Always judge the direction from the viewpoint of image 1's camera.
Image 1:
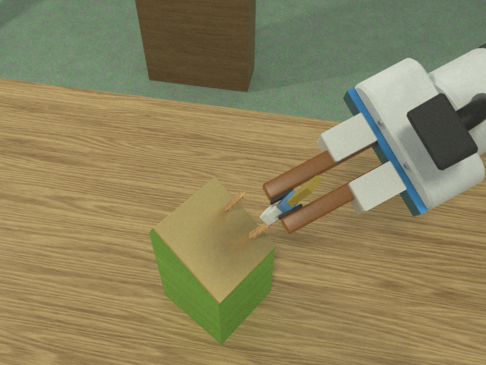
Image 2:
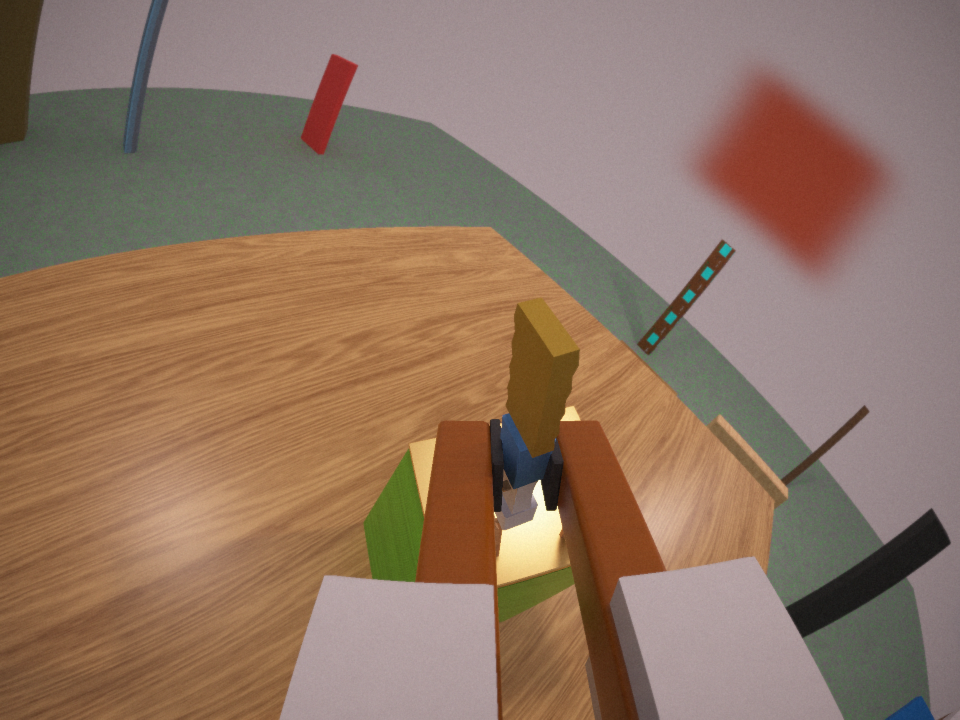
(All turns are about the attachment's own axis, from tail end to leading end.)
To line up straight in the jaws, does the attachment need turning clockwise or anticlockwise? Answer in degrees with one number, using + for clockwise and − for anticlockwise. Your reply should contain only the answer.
21

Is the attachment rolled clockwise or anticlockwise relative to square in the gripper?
anticlockwise
